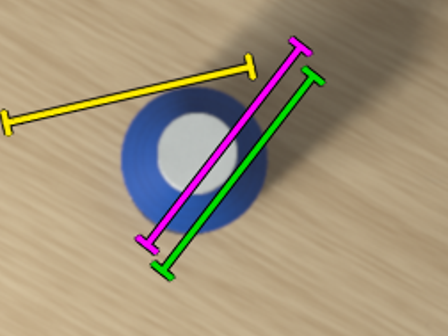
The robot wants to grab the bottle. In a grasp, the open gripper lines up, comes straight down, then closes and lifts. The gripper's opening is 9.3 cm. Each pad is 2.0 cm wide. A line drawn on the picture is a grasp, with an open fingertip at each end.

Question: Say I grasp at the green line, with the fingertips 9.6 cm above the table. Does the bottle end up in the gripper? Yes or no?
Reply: No
